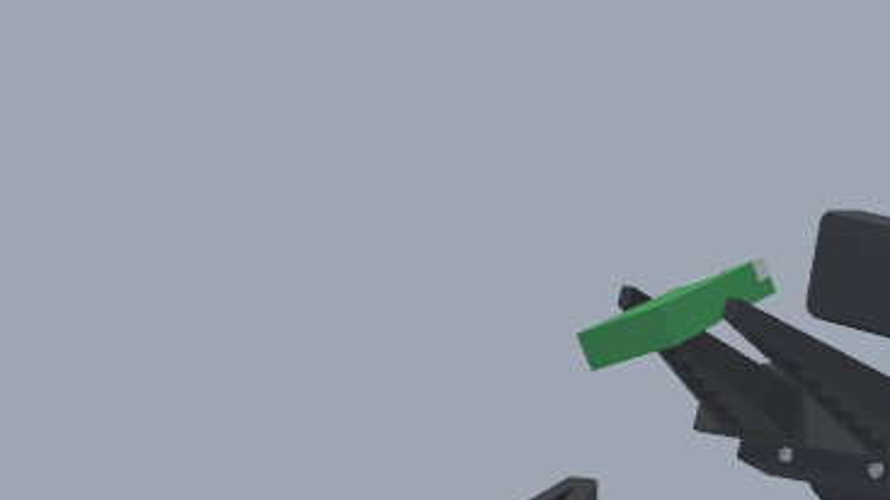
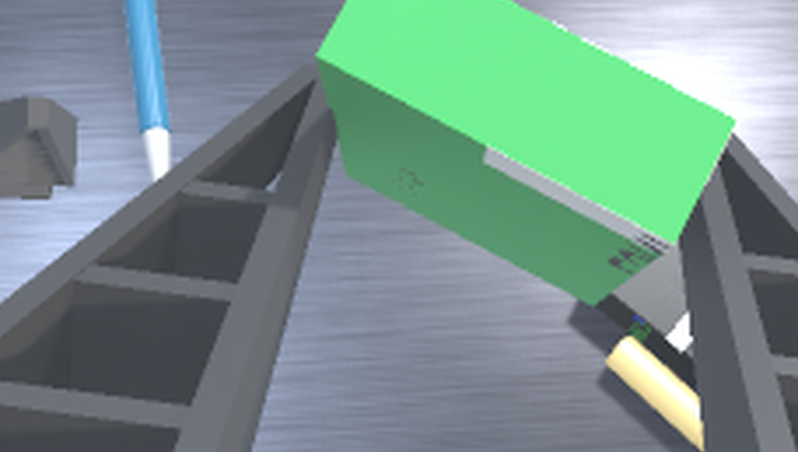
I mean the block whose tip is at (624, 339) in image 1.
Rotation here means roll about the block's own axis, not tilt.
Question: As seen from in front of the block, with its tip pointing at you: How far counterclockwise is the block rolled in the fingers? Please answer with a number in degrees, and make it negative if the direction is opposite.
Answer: 21

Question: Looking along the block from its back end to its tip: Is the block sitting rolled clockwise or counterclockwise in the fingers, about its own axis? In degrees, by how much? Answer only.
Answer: Clockwise, 21°

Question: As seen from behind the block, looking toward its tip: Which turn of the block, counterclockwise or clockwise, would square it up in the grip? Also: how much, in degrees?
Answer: Counterclockwise, 21°
